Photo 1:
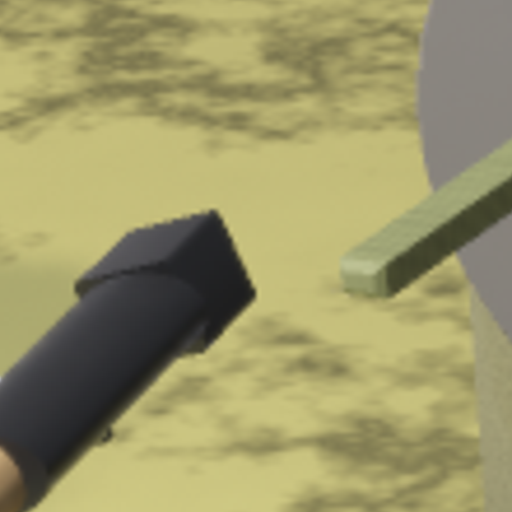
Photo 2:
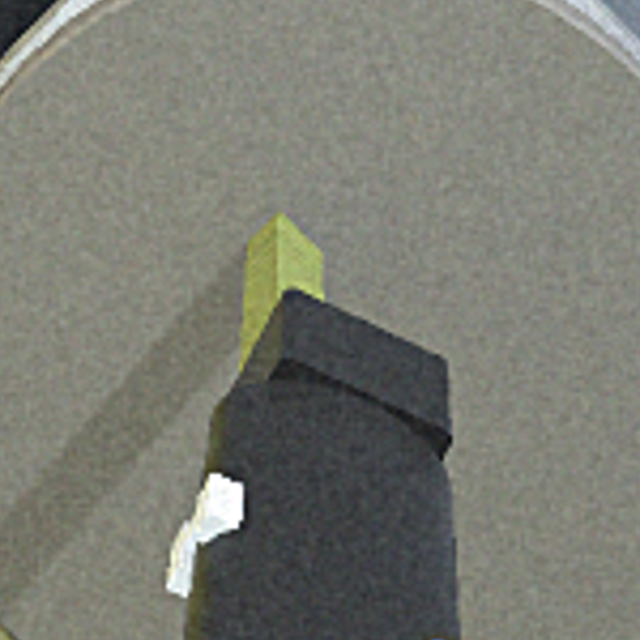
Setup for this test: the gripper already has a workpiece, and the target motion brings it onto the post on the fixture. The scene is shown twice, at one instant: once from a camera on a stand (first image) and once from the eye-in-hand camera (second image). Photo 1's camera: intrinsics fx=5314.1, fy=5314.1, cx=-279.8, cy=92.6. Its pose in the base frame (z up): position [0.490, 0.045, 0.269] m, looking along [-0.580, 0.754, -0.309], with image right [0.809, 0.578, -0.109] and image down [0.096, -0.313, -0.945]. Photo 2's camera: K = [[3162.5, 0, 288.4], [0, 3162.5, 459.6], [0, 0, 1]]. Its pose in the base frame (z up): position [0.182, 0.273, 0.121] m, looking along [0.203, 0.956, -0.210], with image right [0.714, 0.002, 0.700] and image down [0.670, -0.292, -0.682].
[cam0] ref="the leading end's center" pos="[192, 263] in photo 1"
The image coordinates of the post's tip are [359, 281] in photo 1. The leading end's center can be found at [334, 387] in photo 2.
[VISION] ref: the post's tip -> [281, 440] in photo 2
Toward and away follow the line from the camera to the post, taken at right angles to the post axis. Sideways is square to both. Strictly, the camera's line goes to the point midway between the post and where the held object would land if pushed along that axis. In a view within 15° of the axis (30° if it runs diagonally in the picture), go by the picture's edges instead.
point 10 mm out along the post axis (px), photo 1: [311, 315]
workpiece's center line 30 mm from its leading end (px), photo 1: [55, 403]
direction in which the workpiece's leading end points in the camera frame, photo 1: [0.50, -0.42, 0.76]
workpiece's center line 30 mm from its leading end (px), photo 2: [327, 600]
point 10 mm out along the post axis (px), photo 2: [281, 481]
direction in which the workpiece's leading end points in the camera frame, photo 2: [0.03, -0.41, 0.91]
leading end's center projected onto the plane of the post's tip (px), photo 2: [330, 297]
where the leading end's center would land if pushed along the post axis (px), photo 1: [309, 186]
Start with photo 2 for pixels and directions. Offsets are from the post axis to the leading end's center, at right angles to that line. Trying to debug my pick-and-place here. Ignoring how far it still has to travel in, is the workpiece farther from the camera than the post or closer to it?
Closer
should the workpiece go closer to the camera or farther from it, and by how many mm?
farther from the camera, 10.5 mm
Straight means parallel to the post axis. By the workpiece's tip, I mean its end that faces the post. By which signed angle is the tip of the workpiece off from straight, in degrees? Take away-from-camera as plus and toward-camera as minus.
-7°
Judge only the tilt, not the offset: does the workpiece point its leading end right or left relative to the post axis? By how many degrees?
right, 1 degree
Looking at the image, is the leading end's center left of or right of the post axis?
right
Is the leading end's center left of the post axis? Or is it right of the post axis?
right
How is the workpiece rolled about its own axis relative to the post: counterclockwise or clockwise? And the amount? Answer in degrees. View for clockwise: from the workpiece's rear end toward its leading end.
counterclockwise, 18 degrees
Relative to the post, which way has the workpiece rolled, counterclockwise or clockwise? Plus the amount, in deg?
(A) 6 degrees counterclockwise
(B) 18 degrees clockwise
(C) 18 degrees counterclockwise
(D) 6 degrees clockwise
C
